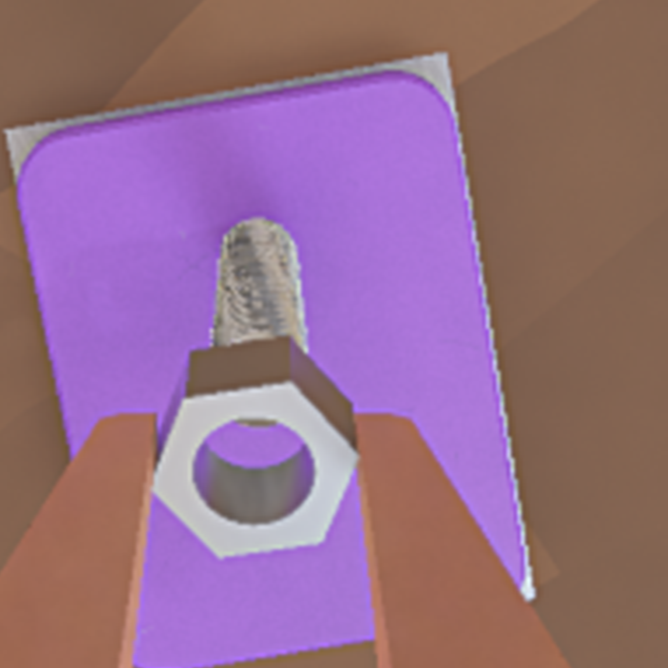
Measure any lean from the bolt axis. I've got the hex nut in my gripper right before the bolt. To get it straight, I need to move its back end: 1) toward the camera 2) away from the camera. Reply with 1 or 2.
1

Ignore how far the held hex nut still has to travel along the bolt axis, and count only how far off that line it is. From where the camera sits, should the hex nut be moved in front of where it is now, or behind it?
in front

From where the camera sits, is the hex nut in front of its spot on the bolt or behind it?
behind
